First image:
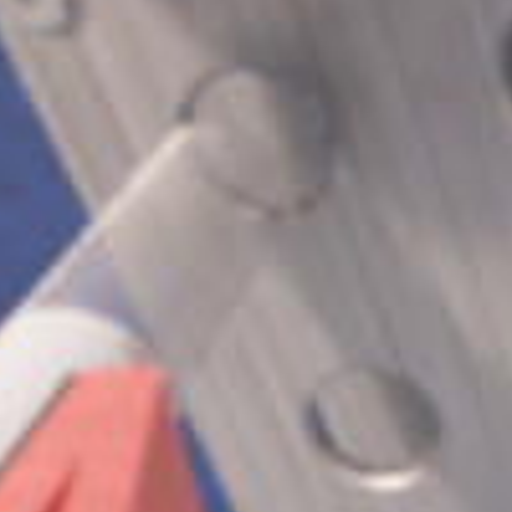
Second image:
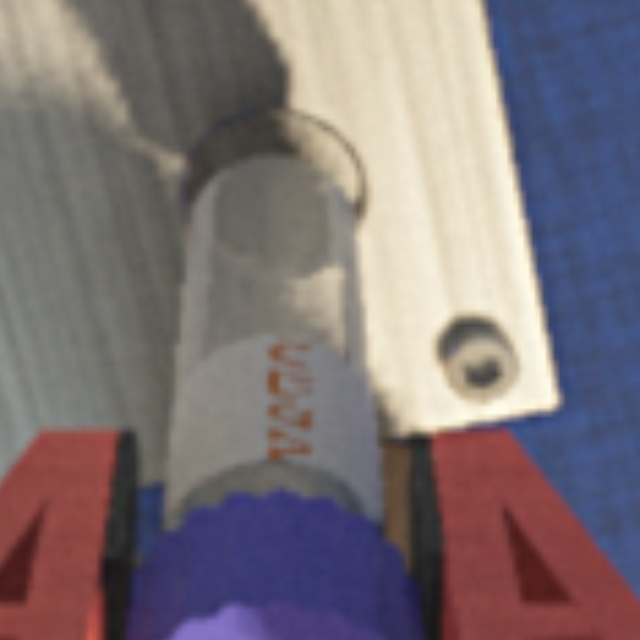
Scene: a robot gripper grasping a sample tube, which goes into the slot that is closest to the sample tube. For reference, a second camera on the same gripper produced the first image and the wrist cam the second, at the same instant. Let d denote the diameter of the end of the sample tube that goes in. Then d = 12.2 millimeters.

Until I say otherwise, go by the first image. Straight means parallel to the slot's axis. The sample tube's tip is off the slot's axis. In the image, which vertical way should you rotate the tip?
Down

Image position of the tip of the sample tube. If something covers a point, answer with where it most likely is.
(229, 185)

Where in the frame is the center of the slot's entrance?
(255, 145)

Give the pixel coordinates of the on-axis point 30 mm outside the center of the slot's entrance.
(136, 276)

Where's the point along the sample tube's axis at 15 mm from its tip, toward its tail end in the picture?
(172, 263)

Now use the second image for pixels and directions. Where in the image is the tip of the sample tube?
(273, 230)

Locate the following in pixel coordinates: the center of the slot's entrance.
(272, 197)

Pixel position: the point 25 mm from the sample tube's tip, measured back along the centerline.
(274, 369)

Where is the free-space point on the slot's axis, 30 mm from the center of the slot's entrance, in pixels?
(272, 382)

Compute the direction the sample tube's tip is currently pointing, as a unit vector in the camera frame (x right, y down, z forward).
[0.00, -0.39, 0.92]

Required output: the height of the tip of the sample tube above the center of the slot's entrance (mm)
8.1 mm

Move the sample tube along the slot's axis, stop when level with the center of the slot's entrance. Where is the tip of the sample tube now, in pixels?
(274, 185)

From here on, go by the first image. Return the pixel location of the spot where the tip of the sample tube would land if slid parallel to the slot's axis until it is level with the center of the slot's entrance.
(256, 155)
